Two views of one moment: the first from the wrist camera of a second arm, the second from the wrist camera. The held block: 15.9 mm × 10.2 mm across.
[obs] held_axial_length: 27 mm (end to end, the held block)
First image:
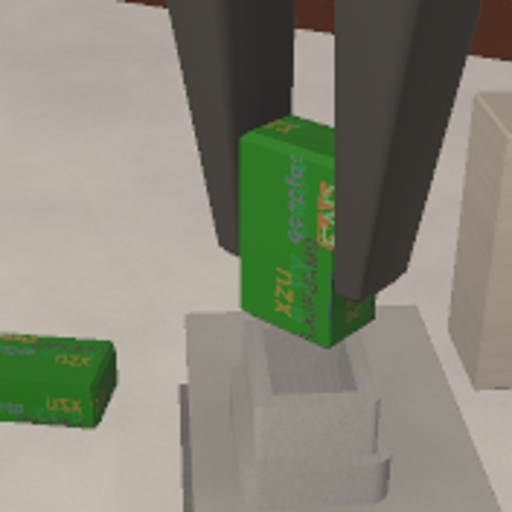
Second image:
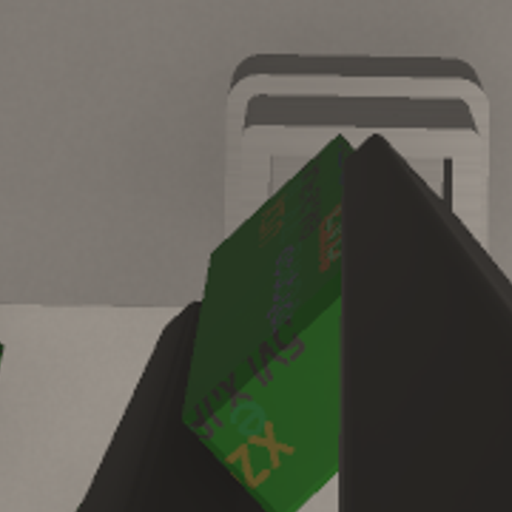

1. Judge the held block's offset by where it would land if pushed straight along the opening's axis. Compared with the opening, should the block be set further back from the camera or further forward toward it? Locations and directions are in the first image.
Further forward
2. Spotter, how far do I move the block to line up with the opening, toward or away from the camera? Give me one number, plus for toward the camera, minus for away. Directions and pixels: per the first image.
+4.4 mm
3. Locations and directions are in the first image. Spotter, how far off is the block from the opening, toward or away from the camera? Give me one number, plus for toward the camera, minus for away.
-4.4 mm
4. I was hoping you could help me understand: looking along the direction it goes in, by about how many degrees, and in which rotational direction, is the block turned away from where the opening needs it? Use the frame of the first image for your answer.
44° counterclockwise
